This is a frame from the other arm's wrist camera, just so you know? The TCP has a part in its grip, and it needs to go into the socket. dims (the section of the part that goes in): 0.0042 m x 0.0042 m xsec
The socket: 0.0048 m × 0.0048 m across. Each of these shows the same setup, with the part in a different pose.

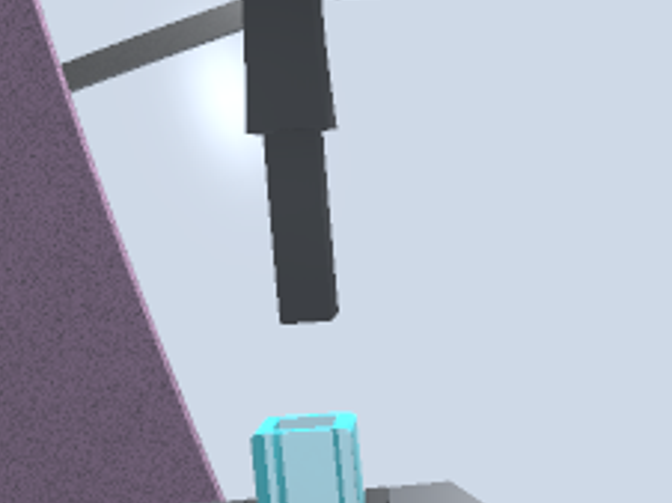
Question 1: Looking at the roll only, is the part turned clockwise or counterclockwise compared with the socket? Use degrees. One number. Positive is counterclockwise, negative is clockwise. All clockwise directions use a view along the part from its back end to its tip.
-3
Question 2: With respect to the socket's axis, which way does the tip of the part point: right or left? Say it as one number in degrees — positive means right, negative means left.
0
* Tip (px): [310, 319]
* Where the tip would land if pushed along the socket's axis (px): [319, 420]
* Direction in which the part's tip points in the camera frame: [0.08, 1.00, 0.03]

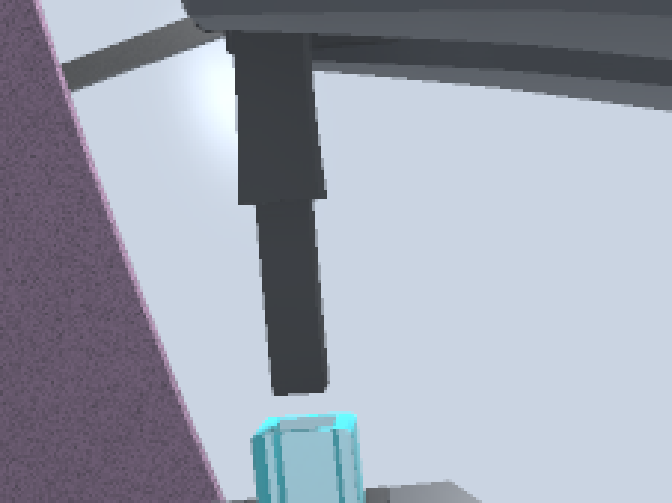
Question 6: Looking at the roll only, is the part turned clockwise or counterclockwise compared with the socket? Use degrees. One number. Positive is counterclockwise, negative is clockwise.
0
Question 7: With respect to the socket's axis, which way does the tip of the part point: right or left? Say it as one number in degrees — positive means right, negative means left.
0
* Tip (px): [301, 390]
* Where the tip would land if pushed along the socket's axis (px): [304, 422]
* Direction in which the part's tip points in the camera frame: [0.08, 1.00, 0.00]

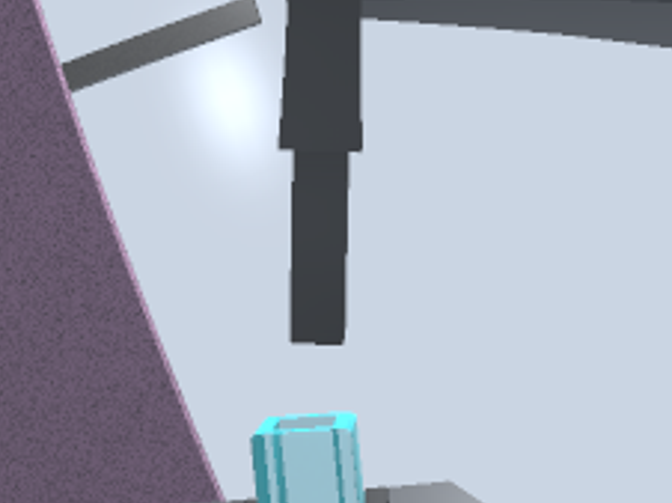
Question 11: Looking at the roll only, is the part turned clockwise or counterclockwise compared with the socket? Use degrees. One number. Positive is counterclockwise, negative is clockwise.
2
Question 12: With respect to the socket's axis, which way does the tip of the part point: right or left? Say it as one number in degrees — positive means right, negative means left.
-6
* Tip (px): [318, 338]
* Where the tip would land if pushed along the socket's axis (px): [325, 420]
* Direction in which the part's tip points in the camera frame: [-0.03, 0.99, 0.10]

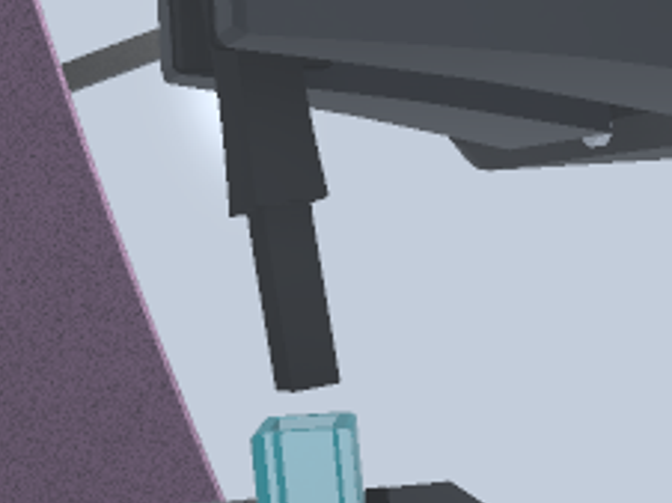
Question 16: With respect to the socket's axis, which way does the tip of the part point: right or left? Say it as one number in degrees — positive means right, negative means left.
4
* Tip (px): [308, 387]
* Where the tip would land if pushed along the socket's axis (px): [310, 416]
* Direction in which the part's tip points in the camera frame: [0.17, 0.98, -0.06]

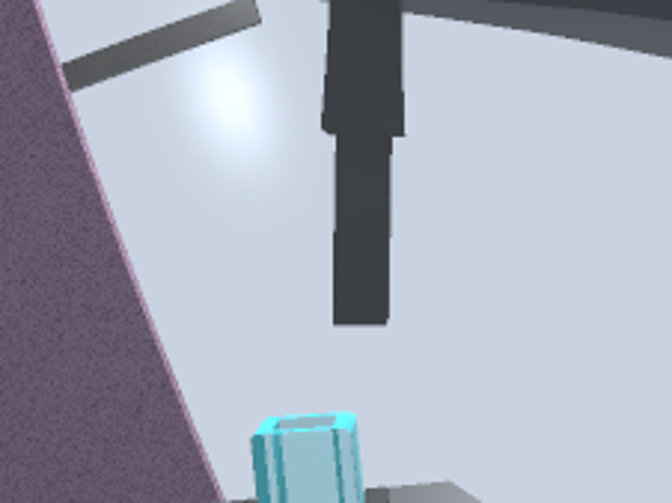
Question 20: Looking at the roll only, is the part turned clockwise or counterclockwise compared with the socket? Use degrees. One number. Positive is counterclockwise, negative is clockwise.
-1
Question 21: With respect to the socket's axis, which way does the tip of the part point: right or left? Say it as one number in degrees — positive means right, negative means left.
-6
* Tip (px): [361, 323]
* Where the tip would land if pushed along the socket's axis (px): [369, 417]
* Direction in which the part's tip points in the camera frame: [-0.02, 1.00, 0.00]

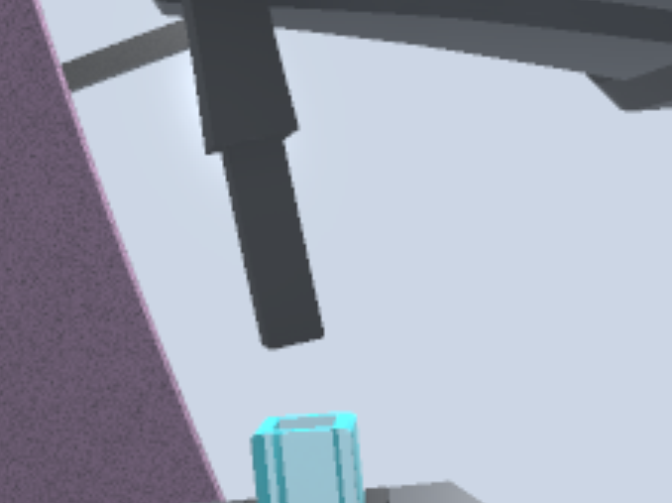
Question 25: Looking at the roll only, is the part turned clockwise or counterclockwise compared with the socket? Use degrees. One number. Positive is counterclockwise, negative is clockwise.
16
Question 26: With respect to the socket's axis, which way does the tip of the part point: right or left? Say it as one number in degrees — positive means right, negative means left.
7
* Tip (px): [293, 342]
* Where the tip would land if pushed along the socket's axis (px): [302, 437]
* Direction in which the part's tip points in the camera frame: [0.21, 0.98, 0.01]

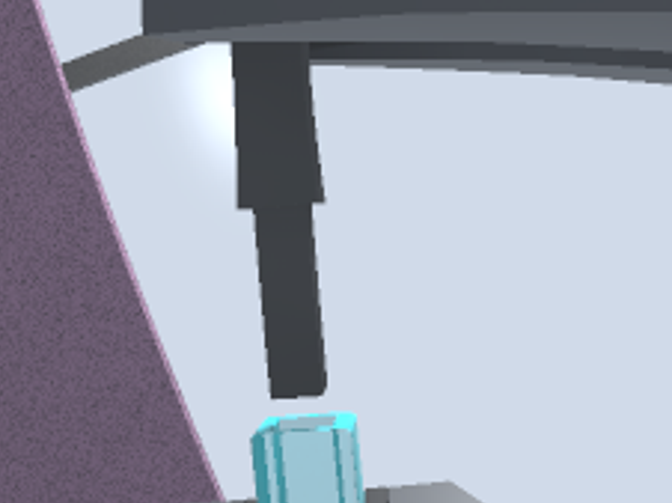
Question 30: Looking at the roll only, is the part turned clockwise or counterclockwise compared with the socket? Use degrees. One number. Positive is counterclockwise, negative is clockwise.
0
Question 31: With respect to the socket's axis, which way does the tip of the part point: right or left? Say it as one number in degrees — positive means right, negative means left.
0
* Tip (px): [299, 393]
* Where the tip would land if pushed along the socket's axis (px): [302, 422]
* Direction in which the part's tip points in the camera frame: [0.08, 1.00, 0.00]

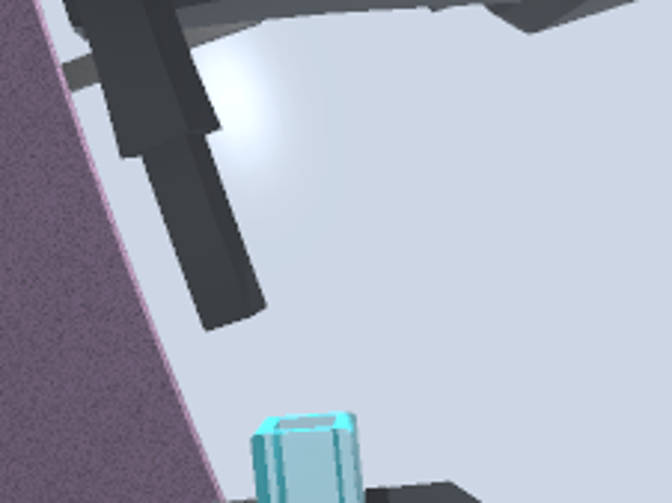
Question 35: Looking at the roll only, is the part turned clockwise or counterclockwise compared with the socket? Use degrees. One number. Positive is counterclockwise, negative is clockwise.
-11
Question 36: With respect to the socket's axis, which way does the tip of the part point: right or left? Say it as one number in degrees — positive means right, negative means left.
15
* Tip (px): [236, 320]
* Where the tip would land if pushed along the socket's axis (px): [247, 425]
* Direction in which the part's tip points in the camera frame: [0.34, 0.94, 0.02]
